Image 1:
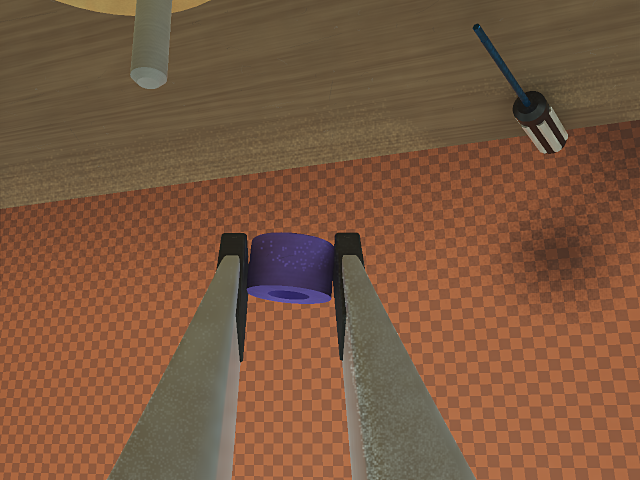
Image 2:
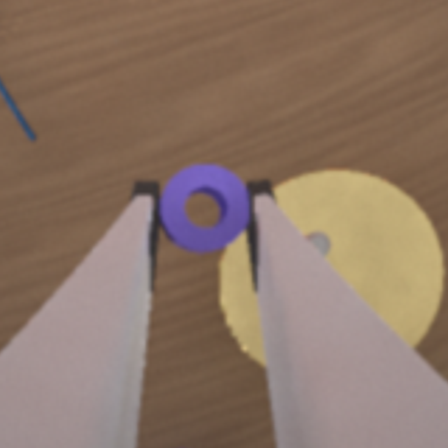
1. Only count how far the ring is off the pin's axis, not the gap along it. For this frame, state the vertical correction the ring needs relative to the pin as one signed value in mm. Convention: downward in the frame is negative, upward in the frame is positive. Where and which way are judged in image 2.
-8 mm
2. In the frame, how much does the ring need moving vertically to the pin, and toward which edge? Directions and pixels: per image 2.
8 mm, toward the bottom edge
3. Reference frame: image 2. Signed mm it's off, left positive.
41 mm
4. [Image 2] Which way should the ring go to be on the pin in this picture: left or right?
right
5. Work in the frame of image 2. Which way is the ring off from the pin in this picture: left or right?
left
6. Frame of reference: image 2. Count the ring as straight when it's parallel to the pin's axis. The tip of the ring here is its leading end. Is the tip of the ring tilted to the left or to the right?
The tip is tilted to the left.
